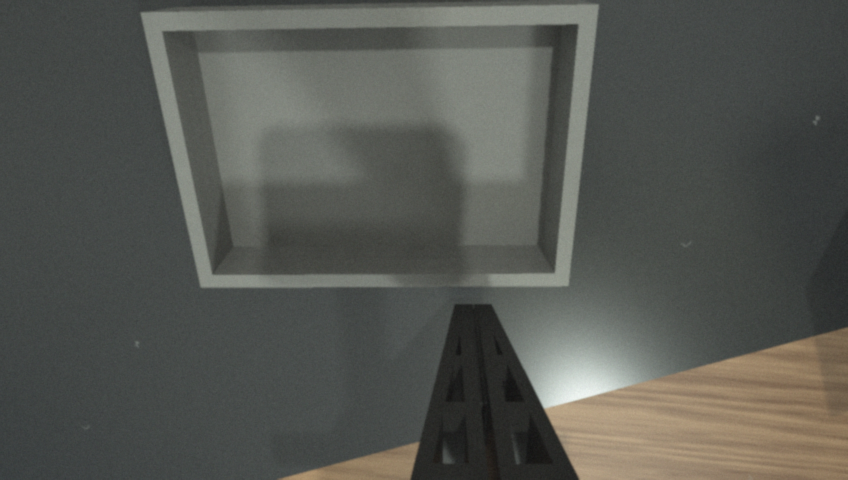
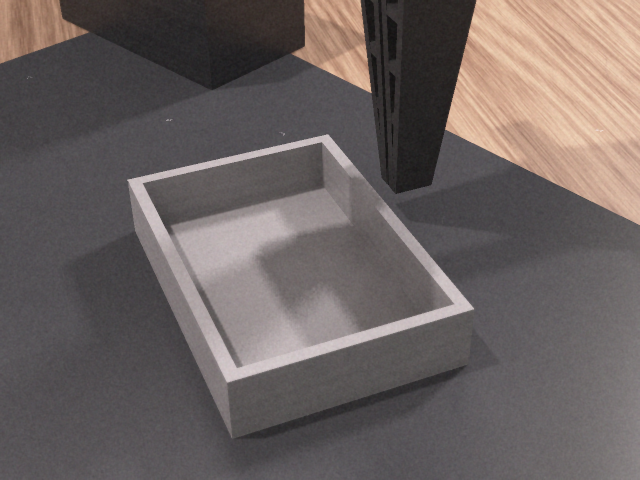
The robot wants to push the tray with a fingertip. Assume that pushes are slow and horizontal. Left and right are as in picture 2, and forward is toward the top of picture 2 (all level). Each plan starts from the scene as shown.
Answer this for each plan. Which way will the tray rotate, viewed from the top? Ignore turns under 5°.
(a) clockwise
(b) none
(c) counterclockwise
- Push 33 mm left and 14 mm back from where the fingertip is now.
c
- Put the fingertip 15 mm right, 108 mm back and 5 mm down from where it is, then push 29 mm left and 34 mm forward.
b
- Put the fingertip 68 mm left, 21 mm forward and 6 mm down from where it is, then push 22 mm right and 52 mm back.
b
